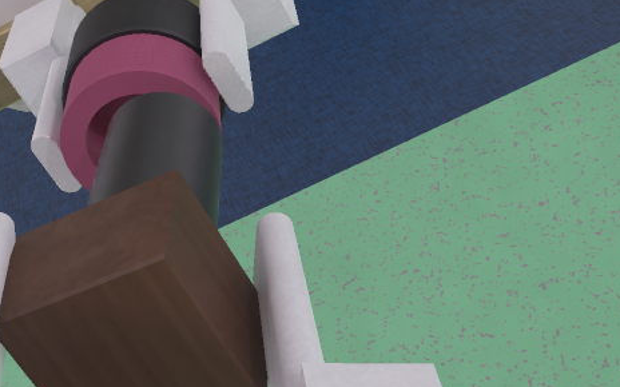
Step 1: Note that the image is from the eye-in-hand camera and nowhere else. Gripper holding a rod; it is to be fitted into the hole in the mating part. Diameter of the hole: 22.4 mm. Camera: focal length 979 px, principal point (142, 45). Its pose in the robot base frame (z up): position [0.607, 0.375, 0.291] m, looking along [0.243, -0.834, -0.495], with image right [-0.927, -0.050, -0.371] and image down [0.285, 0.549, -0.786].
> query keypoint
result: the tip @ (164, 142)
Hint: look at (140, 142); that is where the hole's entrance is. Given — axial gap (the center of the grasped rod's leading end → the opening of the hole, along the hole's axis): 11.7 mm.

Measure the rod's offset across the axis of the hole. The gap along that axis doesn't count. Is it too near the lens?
Yes
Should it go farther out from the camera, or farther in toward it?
Farther out from the camera, 7.6 mm.
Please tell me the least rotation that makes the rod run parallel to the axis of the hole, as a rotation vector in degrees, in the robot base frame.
[-2, 0, 4]
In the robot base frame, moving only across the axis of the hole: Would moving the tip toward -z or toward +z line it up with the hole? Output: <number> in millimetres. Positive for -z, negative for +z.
5.0
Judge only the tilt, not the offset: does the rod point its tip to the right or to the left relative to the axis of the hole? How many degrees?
4° right
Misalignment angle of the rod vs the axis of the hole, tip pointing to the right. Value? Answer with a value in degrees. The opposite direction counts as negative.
4
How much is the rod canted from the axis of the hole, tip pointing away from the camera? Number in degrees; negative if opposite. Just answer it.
0
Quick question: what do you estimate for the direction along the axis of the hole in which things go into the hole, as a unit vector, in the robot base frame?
[0.06, -0.99, -0.10]
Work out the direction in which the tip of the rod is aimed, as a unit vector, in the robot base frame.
[-0.01, -0.99, -0.13]
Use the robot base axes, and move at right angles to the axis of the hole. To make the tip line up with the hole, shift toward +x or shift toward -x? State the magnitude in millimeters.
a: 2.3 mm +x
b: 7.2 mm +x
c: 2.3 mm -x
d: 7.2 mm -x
b
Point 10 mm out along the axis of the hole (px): (138, 169)
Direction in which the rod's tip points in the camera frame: [0.11, -0.44, 0.89]
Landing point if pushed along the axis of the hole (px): (165, 111)
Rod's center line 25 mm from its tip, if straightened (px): (161, 224)
